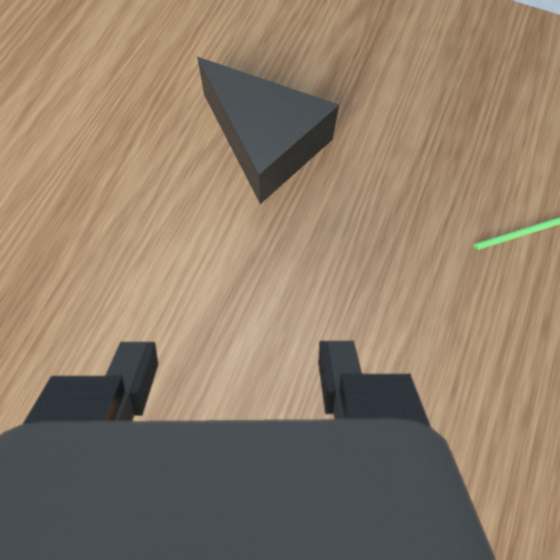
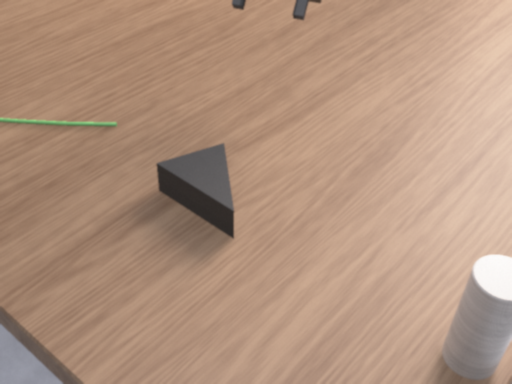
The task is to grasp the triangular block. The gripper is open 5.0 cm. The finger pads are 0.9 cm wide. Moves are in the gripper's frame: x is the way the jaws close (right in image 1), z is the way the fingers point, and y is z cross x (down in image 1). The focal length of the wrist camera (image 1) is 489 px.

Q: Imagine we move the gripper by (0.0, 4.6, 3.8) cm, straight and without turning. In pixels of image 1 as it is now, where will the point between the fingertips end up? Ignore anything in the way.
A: (246, 383)

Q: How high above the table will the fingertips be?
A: 4.9 cm

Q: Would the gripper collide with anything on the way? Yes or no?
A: No
